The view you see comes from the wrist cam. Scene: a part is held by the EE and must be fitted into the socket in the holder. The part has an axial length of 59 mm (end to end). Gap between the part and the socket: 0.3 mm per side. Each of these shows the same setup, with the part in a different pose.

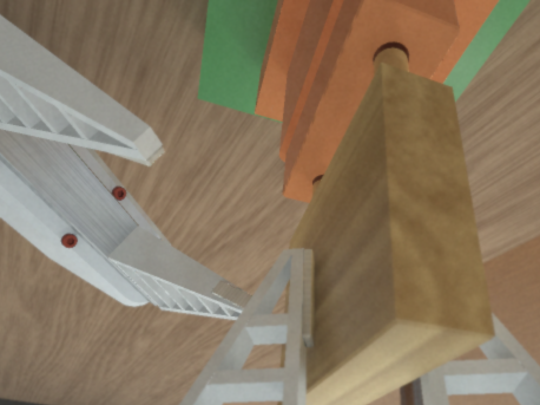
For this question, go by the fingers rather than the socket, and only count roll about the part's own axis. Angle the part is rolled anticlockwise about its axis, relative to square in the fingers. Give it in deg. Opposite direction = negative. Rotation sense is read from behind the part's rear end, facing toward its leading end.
-25
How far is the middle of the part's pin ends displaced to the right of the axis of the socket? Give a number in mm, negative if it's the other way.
0
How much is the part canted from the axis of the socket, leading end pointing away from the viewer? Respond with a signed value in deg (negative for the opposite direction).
0
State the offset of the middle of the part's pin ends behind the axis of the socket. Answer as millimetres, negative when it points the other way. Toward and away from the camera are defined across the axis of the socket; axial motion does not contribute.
0
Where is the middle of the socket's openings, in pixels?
x=353, y=131
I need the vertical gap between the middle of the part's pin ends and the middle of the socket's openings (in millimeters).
1 mm

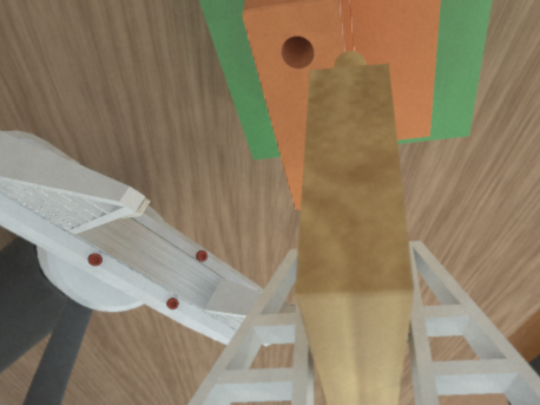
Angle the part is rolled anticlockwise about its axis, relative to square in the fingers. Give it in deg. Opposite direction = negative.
0
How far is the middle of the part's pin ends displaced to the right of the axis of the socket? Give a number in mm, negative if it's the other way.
+10
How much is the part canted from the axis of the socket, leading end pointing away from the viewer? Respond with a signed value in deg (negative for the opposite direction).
0
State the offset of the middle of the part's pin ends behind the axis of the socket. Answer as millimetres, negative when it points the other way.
-1
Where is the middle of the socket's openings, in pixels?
x=311, y=128
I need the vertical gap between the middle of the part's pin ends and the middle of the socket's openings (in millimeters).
8 mm

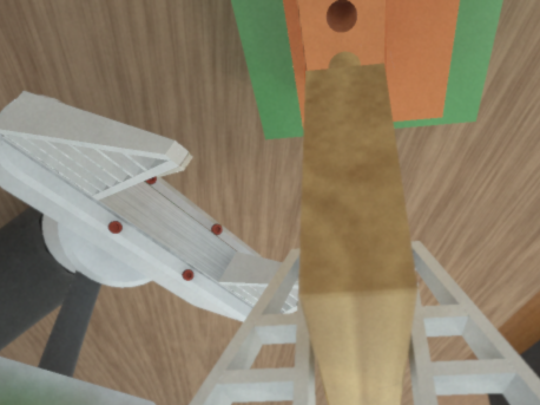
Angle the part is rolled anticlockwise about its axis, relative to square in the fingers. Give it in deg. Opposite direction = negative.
0
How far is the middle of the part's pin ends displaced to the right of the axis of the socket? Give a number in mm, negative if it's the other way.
0
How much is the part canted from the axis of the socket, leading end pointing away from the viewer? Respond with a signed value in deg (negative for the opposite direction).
0
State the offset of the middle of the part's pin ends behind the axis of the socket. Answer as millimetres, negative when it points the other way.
0
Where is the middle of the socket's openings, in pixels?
x=346, y=93
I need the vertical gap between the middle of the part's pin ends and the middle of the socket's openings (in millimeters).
20 mm

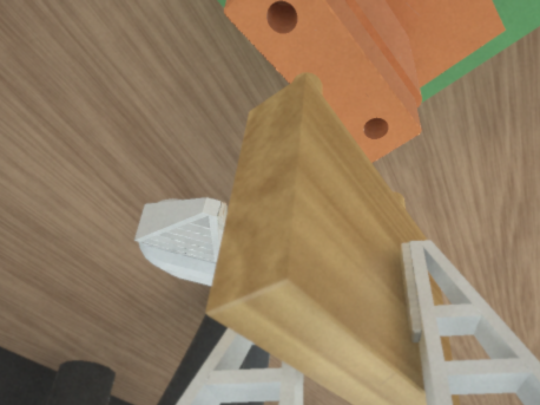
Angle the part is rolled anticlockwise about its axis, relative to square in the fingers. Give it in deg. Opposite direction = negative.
+29
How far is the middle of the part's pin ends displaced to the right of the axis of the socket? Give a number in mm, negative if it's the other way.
+4
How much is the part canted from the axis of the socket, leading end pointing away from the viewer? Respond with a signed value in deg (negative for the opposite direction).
+2
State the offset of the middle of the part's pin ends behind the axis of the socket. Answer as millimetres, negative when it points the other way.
+6
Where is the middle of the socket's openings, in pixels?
x=334, y=79
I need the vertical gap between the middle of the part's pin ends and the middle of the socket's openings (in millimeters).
21 mm

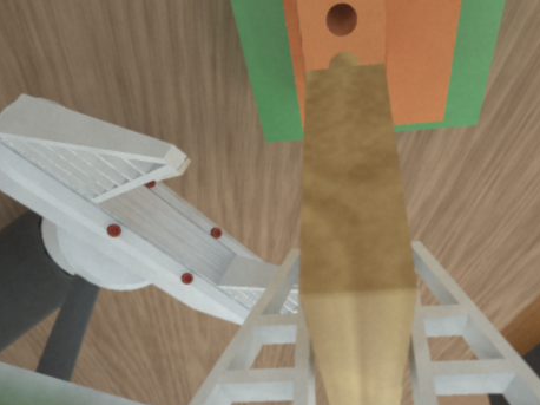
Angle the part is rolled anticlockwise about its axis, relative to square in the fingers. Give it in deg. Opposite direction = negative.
0
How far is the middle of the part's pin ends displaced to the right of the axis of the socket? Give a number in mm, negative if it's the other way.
0
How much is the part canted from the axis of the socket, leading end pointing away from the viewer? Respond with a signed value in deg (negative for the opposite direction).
0
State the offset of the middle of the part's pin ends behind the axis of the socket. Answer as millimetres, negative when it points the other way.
0
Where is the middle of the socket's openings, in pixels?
x=346, y=97
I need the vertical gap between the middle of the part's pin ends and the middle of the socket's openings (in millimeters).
18 mm

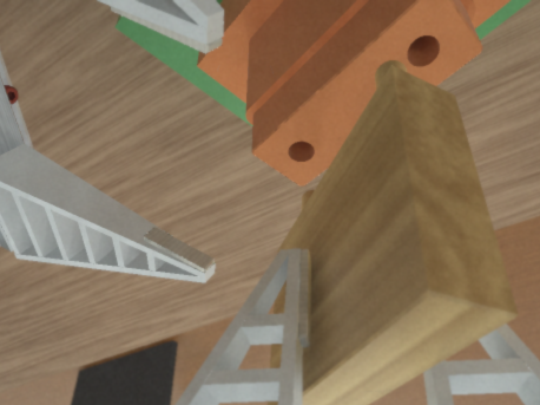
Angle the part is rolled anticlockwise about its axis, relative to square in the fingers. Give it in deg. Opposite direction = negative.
-31
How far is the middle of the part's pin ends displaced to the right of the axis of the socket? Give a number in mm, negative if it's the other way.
-3
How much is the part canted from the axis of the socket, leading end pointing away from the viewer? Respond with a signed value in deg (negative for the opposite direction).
+3
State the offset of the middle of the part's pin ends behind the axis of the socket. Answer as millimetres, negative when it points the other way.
+2
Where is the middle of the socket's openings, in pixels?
x=356, y=106
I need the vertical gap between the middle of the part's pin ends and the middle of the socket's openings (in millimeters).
10 mm

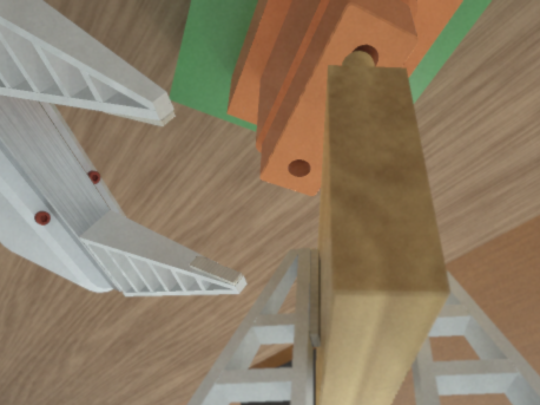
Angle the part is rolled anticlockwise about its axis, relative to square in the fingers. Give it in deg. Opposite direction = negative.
-8
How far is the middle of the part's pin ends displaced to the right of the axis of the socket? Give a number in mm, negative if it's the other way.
+5
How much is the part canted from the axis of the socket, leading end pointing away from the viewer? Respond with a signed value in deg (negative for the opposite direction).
+1
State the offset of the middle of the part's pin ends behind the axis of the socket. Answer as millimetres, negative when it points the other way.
-7
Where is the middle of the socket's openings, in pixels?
x=327, y=120
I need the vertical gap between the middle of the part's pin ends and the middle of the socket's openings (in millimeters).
19 mm

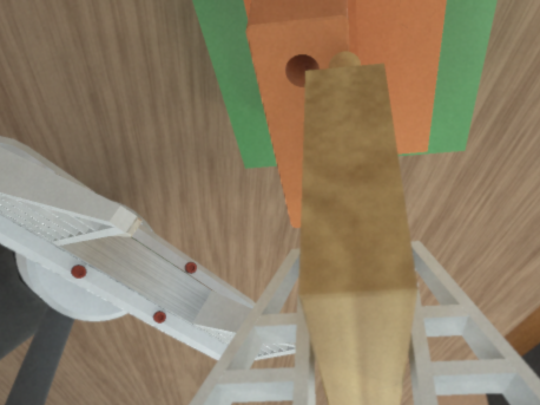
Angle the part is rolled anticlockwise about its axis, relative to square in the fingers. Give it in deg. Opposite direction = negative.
0
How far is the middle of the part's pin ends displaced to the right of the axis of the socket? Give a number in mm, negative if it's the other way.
+9
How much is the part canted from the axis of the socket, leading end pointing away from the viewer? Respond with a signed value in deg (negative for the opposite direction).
0
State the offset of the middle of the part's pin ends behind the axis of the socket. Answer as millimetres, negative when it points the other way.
-1
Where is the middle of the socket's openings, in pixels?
x=313, y=147
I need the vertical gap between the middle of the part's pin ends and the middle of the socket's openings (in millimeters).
1 mm
